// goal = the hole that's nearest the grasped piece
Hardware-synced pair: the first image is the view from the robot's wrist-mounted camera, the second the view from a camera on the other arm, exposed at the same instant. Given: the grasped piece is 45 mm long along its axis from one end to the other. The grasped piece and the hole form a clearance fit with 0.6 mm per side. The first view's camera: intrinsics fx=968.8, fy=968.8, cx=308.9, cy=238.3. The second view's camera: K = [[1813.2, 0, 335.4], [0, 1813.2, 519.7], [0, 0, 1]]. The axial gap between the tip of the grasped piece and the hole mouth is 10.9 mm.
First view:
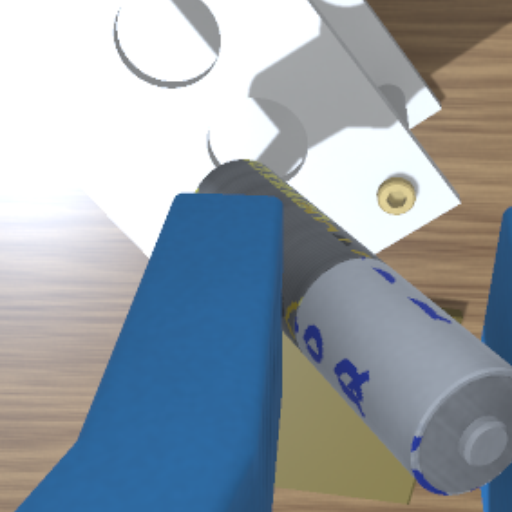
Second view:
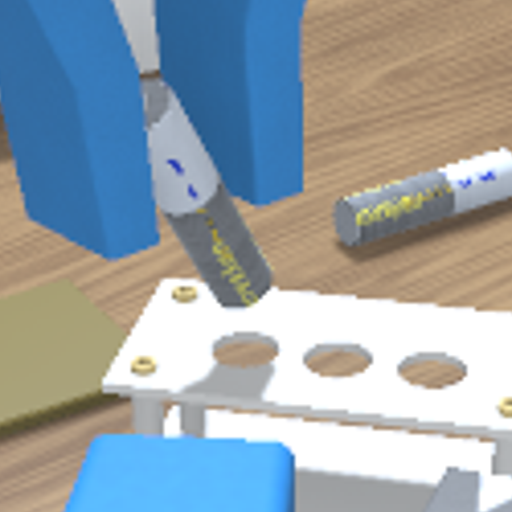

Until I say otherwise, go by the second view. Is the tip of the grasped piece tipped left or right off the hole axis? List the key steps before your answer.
Tip at (243, 284)
30 mm back along its center line: (175, 167)
If it were straight, that would be at (236, 112)
The difference has a component of 63.0 px left
At about 6.6 px/mm, that's 63.0 / 6.6 = 9.5 mm
Its rear end leans asin(9.5 / 30) = 18° that way, so its tip points right
So: right
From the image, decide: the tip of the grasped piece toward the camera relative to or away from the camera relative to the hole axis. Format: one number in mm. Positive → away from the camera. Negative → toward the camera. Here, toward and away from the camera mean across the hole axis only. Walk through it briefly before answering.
The second view: tip at (243, 284), hole at (245, 349)
The first view: tip at (235, 204), hole at (257, 144)
Let g be the gap along the axis, d the offset away from the second view's camera, and s the offset to the right in the second view
s ≈ 0.2 mm
In the second view it looks 10.5 mm out along the axis: 0.86 g + 0.52 d = 10.5
In the first view it looks 6.7 mm out along the axis: 0.45 g + 0.79 d - 0.41 s = 6.7
Solving: g = 10.7 mm, d = 2.5 mm
So: +2.5
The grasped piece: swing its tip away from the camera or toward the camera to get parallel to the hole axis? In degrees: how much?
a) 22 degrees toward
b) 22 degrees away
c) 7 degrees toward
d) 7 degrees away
a
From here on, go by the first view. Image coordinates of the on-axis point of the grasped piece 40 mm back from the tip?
(445, 405)
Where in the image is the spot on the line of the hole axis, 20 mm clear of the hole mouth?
(241, 236)
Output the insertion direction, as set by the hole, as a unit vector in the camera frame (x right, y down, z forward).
[0.03, -0.53, 0.85]
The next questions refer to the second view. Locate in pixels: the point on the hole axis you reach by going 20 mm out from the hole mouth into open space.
(240, 241)
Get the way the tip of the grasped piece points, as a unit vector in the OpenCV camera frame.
[0.30, 0.48, 0.83]
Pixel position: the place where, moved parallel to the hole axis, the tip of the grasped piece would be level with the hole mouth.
(245, 342)
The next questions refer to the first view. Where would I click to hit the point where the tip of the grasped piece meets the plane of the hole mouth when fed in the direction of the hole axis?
(244, 157)
